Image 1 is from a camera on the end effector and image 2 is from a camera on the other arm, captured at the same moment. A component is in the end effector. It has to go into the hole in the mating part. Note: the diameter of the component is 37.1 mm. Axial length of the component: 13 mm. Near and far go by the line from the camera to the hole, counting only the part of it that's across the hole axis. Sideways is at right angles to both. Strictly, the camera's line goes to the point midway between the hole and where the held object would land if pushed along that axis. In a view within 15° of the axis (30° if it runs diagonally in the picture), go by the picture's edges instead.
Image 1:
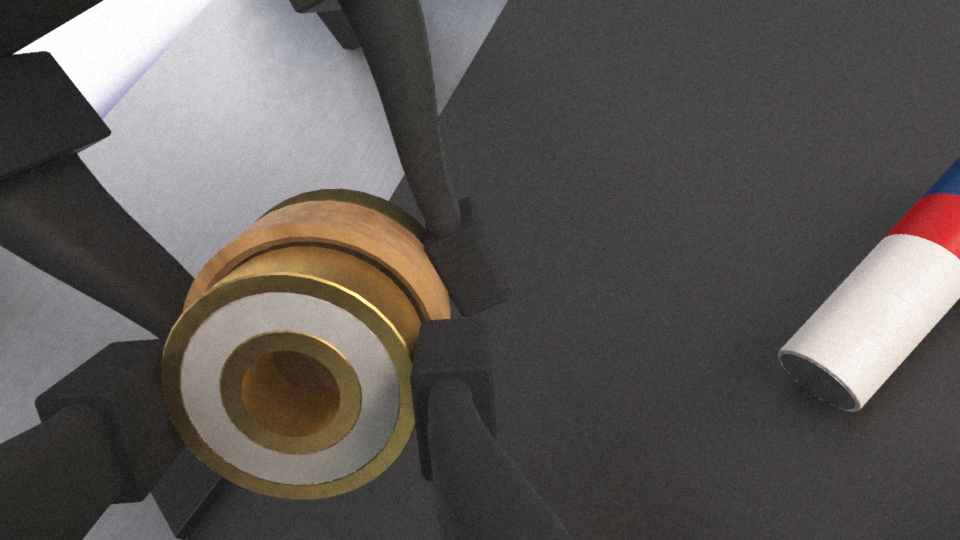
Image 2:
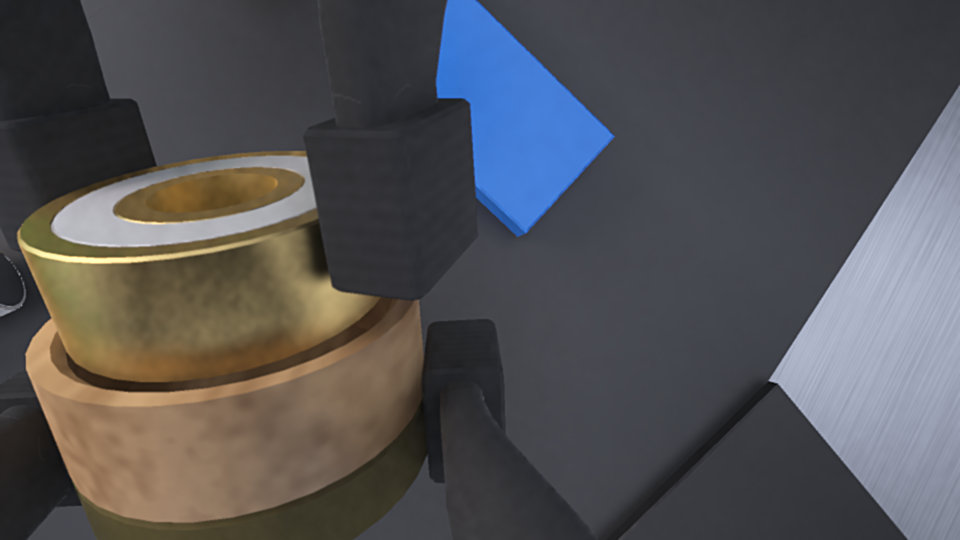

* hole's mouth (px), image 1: (316, 350)
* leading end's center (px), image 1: (315, 354)
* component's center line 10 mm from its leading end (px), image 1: (297, 384)
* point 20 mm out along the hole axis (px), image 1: (280, 424)
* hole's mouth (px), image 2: (242, 299)
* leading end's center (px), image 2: (240, 290)
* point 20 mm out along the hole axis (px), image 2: (206, 138)
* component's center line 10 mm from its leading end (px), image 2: (220, 215)
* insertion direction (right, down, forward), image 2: [0.04, 0.92, 0.39]
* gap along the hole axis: 0.1 cm
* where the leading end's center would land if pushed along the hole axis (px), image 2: (242, 299)
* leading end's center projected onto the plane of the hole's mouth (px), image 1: (316, 350)
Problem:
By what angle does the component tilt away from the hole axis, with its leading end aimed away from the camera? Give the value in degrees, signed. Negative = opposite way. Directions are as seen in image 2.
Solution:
3
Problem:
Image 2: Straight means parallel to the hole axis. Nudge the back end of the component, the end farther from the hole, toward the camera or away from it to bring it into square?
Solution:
Away from it
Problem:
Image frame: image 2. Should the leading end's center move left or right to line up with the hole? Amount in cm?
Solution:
0.0 cm
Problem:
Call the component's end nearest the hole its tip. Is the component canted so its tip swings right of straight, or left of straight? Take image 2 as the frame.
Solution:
Right
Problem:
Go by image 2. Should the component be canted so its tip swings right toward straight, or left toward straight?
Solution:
Left
